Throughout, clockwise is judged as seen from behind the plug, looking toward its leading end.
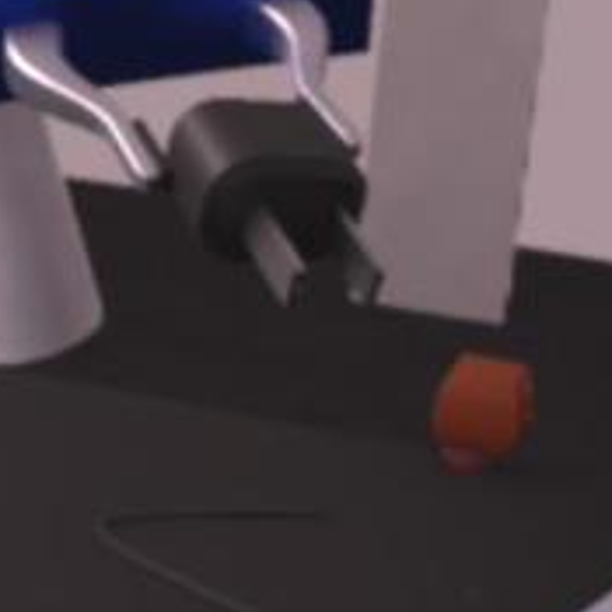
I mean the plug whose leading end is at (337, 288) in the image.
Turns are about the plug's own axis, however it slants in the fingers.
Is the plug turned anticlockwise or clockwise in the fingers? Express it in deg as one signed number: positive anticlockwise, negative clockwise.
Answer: +11

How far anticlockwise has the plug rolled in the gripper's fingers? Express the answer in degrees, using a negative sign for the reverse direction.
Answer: +11
